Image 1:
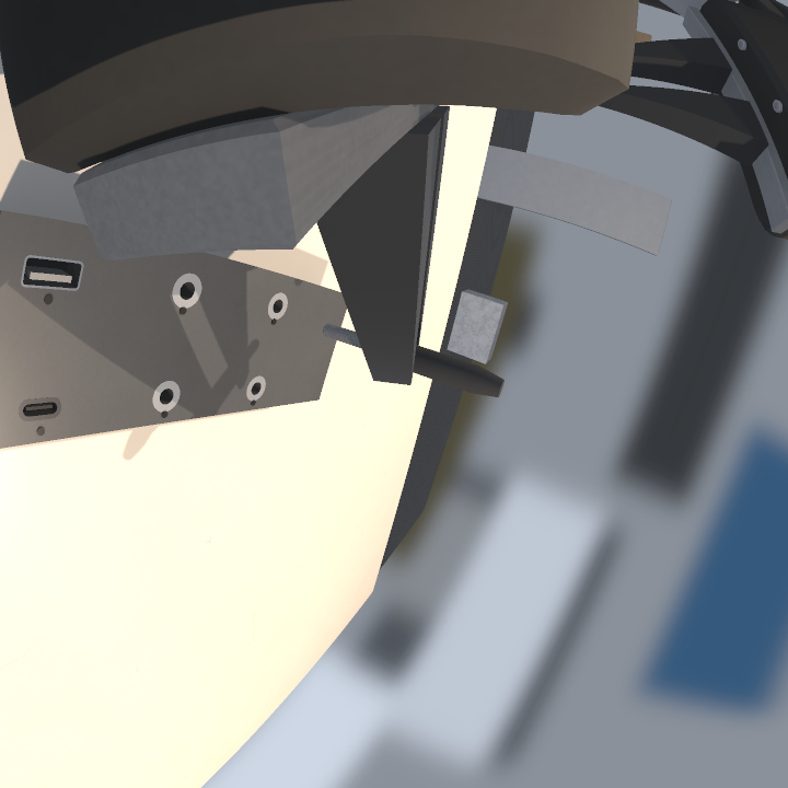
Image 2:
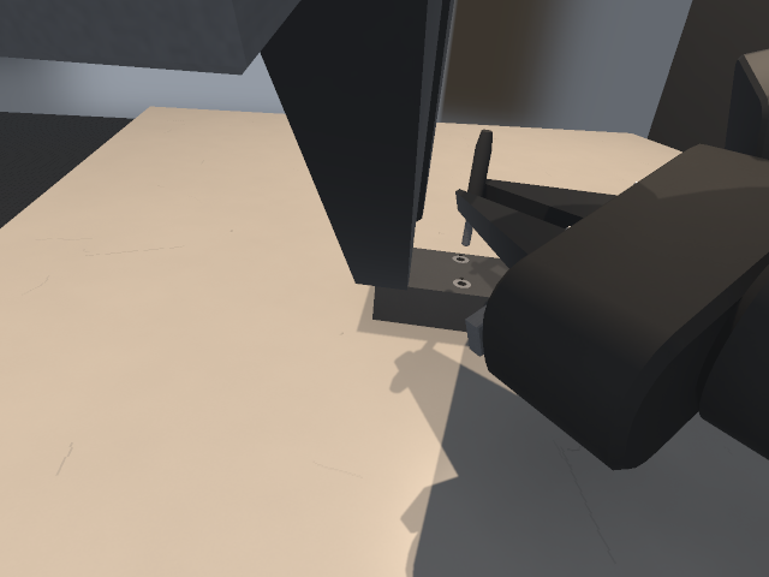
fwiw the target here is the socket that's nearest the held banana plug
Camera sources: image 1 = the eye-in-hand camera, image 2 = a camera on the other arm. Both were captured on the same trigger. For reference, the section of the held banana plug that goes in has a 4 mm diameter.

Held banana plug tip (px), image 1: [325, 329]
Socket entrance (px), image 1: [277, 306]
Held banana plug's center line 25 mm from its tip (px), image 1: [400, 353]
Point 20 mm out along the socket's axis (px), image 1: [326, 323]
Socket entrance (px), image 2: [461, 283]
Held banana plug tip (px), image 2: [465, 245]
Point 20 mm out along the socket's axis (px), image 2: [468, 246]
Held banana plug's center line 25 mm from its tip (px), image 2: [474, 194]
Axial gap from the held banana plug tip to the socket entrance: 19.6 mm
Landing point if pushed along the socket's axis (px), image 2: [459, 281]
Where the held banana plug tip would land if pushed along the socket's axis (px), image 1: [279, 312]
